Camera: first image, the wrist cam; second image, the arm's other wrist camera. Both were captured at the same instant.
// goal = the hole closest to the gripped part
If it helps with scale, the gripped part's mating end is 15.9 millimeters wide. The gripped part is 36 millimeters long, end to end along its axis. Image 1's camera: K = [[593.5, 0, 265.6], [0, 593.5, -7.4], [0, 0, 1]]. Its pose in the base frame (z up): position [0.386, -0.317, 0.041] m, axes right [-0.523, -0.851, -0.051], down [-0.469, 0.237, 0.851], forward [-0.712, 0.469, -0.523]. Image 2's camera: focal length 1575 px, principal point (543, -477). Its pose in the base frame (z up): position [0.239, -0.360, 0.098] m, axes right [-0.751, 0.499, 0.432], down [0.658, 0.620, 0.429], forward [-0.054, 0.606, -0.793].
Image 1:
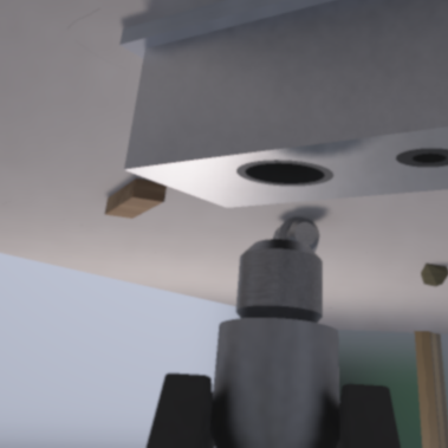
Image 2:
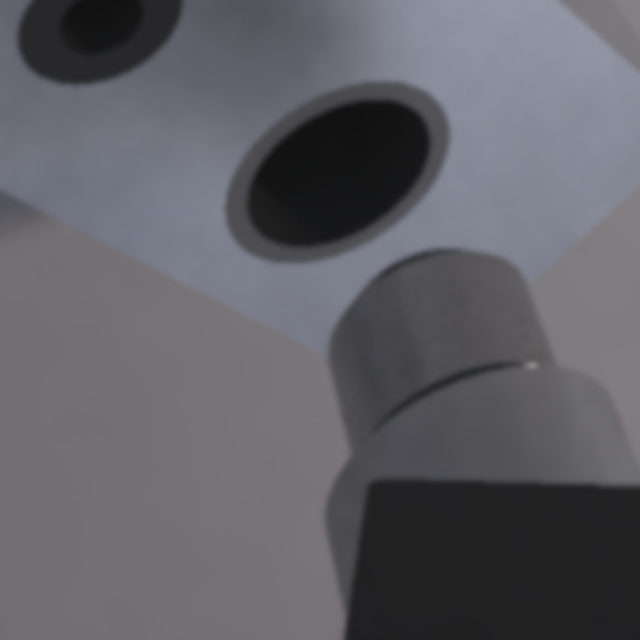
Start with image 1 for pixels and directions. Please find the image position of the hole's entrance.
(284, 173)
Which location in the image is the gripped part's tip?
(281, 247)
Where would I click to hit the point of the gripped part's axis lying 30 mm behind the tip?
(274, 440)
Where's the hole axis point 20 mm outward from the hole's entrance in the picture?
(281, 282)
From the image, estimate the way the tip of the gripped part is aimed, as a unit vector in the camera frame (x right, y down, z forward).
[0.05, -0.79, 0.61]
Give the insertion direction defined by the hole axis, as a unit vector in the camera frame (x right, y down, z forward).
[0.05, -0.85, 0.52]
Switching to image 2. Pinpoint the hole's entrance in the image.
(340, 173)
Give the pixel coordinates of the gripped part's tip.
(421, 298)
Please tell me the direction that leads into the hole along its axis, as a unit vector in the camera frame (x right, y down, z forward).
[-0.43, -0.43, 0.79]
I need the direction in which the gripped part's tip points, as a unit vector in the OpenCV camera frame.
[-0.33, -0.46, 0.83]
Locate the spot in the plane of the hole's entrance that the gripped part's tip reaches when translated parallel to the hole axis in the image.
(361, 166)
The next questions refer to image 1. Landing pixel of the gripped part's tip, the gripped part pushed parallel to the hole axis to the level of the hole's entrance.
(283, 176)
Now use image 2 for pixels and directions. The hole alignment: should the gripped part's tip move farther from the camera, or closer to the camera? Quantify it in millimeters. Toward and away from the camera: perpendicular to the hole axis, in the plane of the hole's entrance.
closer, 0.5 mm
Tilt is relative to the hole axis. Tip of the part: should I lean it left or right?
Left.
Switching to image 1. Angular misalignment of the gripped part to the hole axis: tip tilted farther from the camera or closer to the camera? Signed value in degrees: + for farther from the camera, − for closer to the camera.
6
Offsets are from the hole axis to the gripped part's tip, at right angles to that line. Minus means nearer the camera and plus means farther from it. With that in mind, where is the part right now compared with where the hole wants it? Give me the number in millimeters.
+1.8 mm
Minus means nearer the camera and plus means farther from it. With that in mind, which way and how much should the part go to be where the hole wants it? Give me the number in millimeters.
-1.8 mm
